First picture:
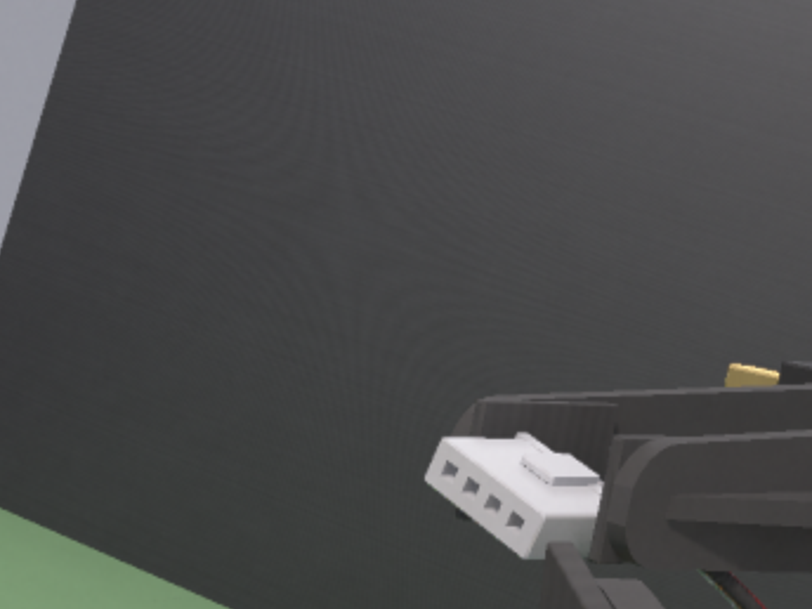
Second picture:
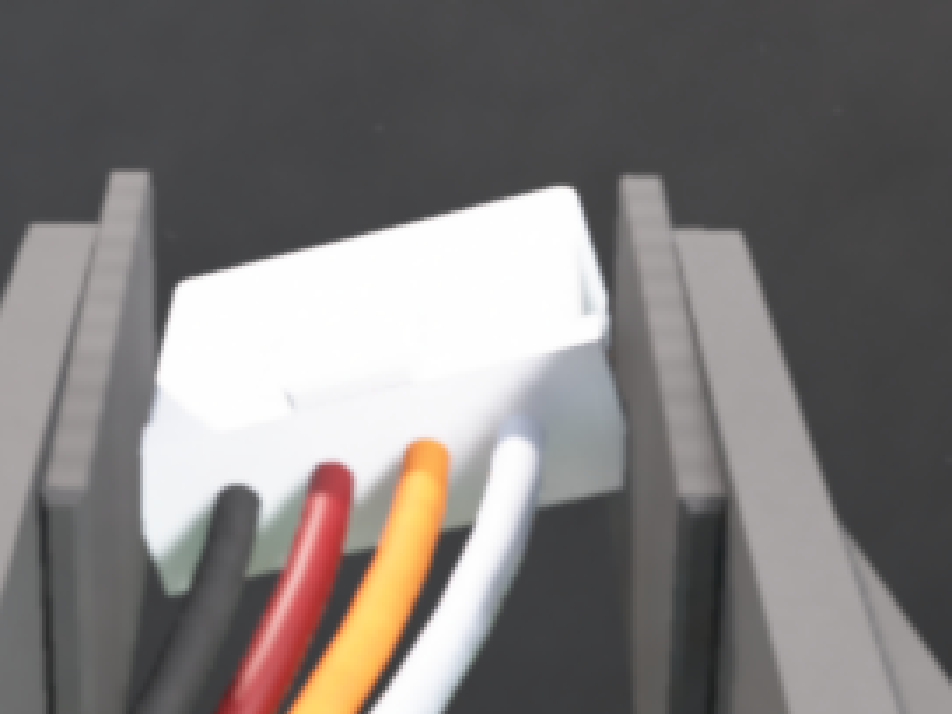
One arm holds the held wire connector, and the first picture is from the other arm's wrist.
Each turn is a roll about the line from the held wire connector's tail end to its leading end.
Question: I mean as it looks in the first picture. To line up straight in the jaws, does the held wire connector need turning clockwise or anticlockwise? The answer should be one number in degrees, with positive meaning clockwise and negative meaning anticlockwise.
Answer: -17

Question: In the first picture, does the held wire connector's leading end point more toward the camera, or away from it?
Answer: toward

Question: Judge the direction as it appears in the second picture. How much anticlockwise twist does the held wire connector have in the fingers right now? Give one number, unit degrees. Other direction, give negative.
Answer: 17

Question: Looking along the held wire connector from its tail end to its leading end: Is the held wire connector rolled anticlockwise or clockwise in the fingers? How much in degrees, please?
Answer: 17° anticlockwise

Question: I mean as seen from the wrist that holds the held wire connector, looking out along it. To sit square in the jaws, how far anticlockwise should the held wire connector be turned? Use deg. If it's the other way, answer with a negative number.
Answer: -17
